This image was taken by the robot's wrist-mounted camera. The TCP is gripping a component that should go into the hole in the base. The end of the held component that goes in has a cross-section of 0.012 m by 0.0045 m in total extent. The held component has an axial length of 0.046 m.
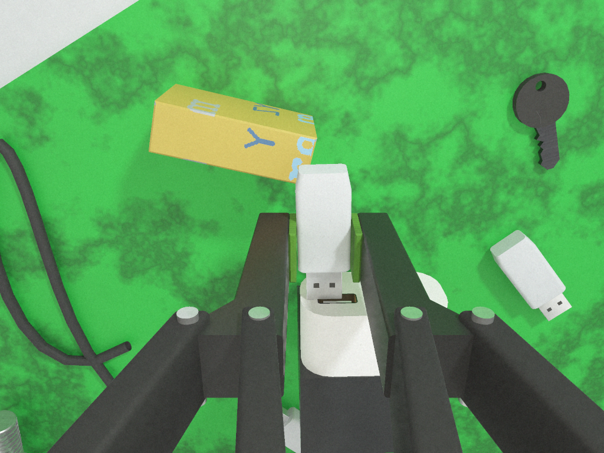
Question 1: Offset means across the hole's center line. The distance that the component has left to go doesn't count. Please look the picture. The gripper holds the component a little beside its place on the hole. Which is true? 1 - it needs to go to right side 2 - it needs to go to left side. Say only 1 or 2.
1
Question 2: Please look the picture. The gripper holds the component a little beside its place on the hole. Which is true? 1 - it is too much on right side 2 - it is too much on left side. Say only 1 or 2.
2
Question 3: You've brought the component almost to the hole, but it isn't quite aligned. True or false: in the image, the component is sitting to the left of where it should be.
True
